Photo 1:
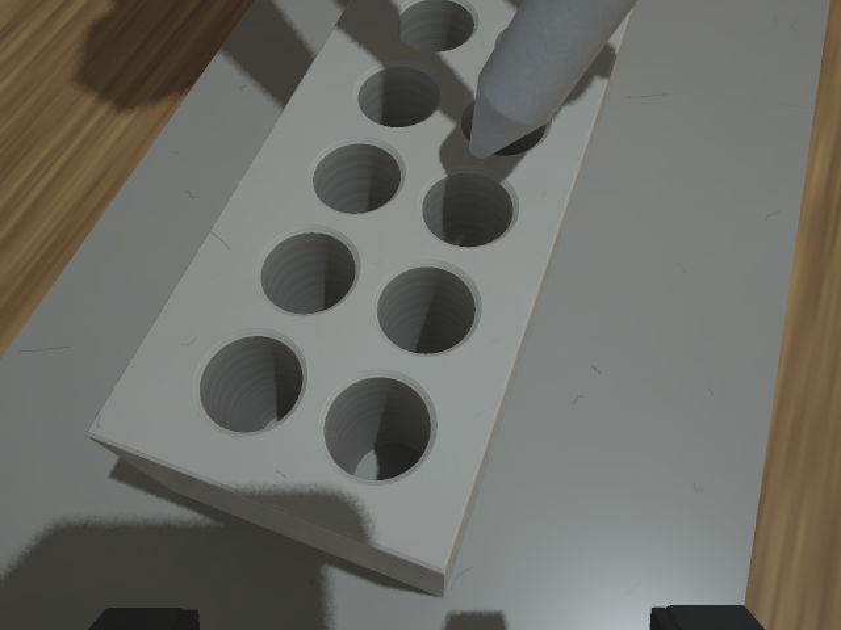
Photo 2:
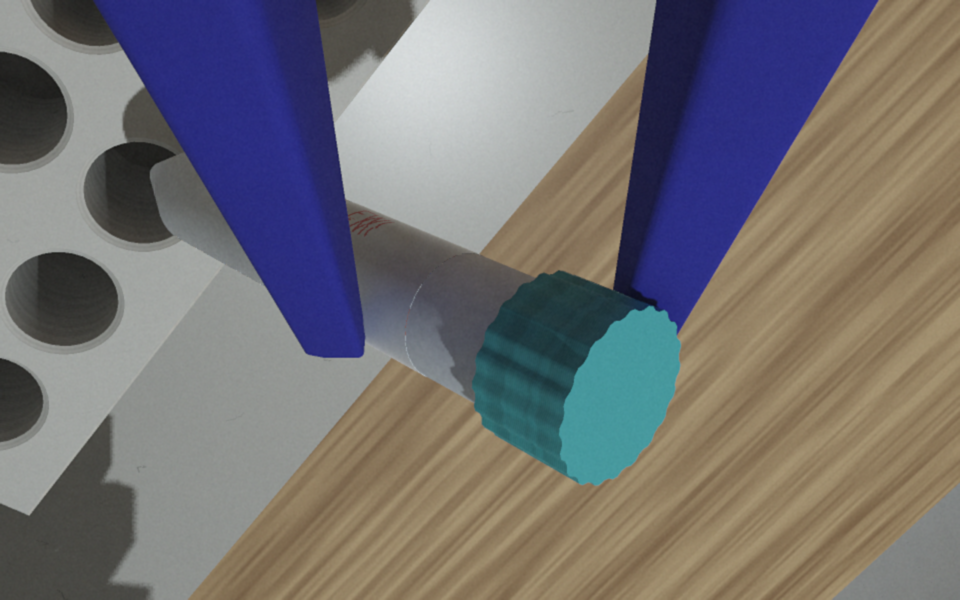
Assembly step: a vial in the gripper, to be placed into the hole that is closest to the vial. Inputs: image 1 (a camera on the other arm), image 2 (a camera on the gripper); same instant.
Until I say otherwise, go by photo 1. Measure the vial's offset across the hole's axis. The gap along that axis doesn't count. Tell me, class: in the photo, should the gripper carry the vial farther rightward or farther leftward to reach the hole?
It should carry it farther leftward.
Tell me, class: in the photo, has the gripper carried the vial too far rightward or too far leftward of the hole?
It has carried it too far rightward.
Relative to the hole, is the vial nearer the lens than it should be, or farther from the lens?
Farther
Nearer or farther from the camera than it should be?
farther
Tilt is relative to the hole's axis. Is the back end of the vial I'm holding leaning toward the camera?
No.
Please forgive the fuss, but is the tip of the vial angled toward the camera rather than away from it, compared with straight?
Yes
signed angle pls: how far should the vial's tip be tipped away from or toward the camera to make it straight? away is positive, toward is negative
+14.4°
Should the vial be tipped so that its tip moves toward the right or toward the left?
Its tip should move toward the right.
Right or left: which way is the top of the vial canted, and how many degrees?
Right, 26.3 degrees
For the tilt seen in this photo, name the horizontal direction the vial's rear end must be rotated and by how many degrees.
Left, 26.3°
